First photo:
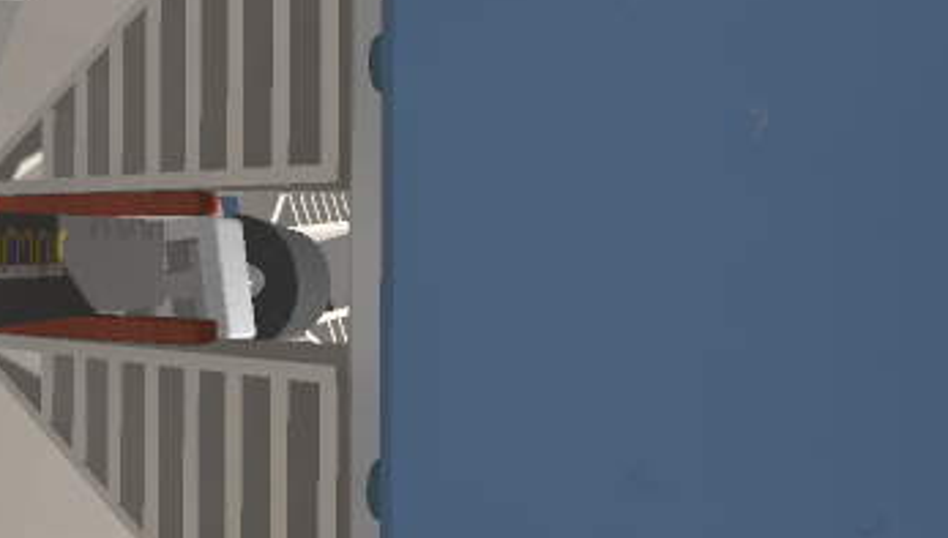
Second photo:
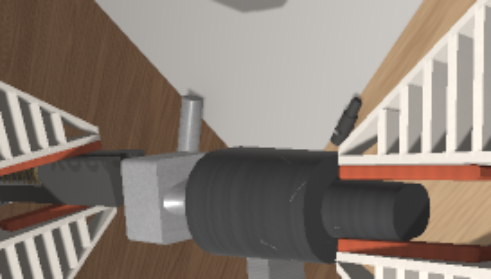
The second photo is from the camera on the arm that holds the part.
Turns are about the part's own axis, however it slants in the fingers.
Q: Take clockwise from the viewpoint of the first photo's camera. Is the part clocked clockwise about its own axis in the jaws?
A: Yes

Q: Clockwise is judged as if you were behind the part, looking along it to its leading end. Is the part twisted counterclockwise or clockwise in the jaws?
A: Counterclockwise

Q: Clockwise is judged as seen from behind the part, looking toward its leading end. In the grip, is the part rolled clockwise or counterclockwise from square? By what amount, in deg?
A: Counterclockwise, 9.1 degrees

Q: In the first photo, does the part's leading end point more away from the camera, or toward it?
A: Toward

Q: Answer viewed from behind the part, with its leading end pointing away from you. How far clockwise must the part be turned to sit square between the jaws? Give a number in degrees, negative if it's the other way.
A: 9.1
